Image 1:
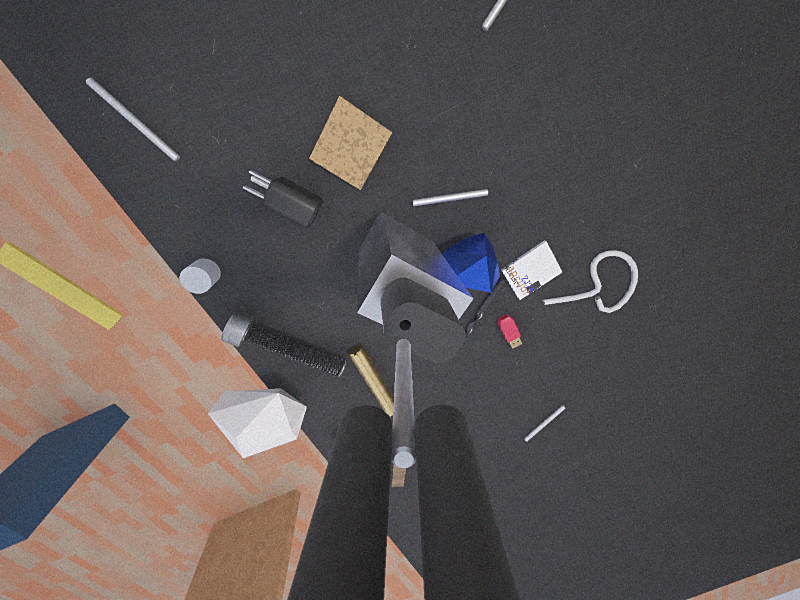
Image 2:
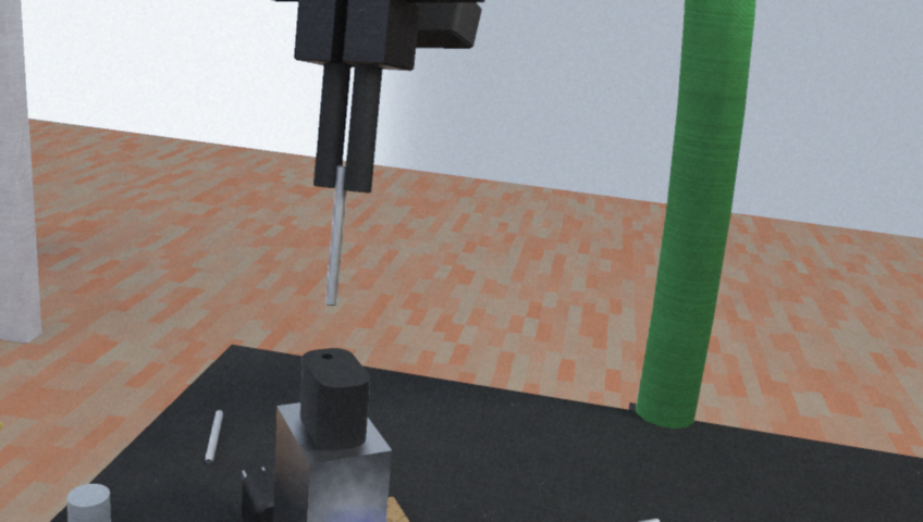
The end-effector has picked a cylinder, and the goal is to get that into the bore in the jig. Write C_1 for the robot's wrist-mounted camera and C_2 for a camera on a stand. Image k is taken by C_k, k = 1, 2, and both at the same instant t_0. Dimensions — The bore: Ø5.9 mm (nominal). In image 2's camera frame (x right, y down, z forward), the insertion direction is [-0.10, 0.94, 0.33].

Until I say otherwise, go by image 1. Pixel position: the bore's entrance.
(405, 325)

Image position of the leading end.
(403, 344)

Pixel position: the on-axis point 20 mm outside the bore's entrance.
(410, 347)

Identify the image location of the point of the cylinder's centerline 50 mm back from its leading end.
(403, 413)

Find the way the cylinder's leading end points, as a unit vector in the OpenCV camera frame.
[-0.02, -0.24, 0.97]

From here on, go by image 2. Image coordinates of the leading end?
(330, 305)

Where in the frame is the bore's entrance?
(327, 356)

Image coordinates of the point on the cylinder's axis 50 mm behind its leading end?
(339, 203)

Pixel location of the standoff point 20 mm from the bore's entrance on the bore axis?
(329, 319)

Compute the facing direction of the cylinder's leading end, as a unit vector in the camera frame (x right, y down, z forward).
[-0.10, 0.99, 0.12]

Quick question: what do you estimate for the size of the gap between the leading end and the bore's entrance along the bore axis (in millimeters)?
24.9 mm

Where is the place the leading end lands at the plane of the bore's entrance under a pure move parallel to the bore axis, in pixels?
(328, 351)

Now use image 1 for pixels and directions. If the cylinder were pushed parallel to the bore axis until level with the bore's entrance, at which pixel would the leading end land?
(397, 316)

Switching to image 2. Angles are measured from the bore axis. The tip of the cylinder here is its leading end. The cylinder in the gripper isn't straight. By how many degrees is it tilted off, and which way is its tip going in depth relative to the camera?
12.1°, tip toward the camera

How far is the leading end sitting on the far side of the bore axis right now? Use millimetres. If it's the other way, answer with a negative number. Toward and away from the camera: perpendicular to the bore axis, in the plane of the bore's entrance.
6.1

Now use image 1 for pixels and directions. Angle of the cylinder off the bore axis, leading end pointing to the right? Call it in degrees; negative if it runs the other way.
4.1

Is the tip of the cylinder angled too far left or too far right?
Too far right

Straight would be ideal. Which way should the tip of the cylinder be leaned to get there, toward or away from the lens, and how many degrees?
Toward the lens, 11.6°

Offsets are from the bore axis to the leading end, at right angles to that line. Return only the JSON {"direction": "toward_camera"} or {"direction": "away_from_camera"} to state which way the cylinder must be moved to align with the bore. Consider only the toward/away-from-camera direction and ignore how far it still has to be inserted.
{"direction": "away_from_camera"}
